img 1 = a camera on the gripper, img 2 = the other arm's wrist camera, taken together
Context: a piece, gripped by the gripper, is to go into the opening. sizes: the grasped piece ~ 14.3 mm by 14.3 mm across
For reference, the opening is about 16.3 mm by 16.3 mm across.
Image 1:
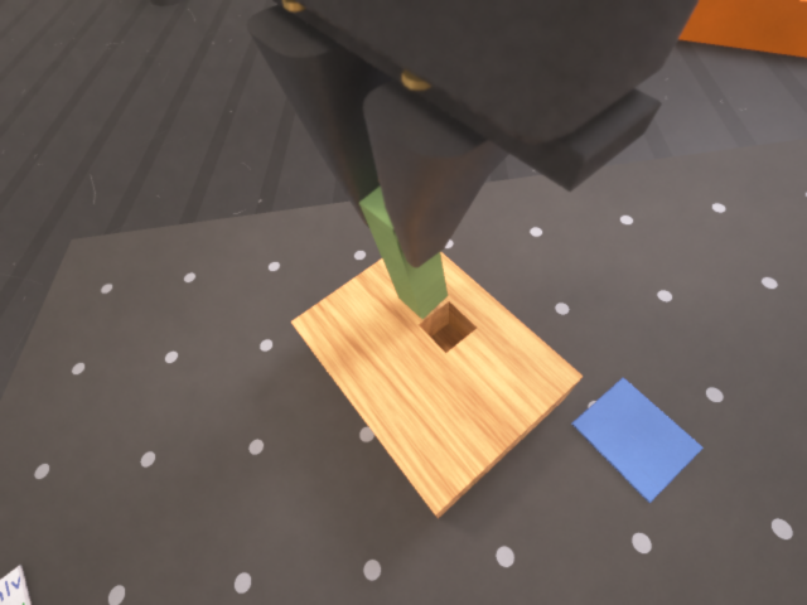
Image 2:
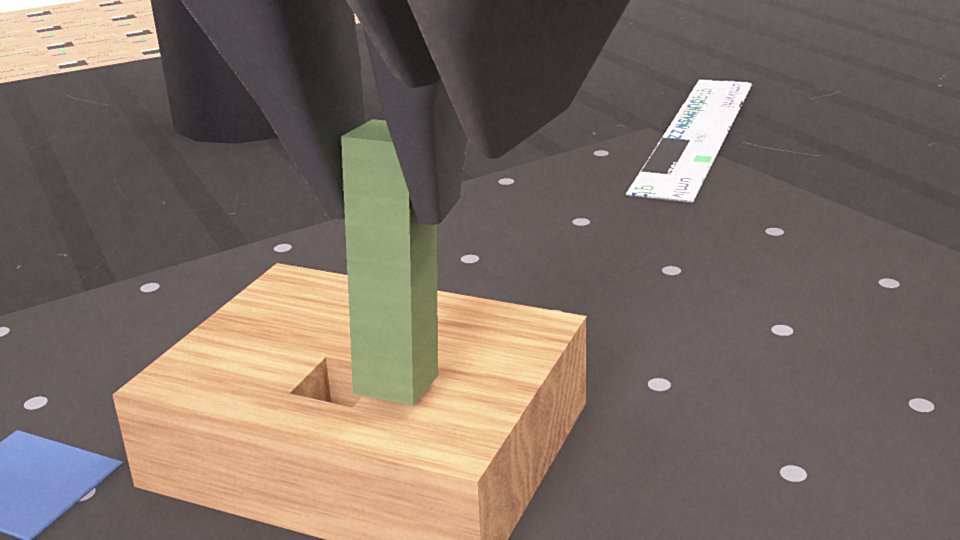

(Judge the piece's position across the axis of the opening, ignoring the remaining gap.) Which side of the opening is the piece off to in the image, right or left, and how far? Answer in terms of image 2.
Right, 13 mm
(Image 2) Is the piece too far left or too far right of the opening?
right
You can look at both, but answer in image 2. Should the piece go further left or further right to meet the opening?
left
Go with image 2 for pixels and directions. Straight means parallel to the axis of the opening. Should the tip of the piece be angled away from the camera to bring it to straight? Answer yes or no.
yes
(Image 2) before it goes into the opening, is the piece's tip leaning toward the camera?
yes
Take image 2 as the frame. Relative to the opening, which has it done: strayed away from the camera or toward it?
toward
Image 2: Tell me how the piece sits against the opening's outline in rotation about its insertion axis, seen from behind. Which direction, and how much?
Counterclockwise, 3 degrees
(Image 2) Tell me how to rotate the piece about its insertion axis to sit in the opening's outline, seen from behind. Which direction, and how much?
Clockwise, 3 degrees
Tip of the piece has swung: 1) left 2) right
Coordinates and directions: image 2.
1
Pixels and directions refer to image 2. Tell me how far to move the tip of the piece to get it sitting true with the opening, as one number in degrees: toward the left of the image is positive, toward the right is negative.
-3°
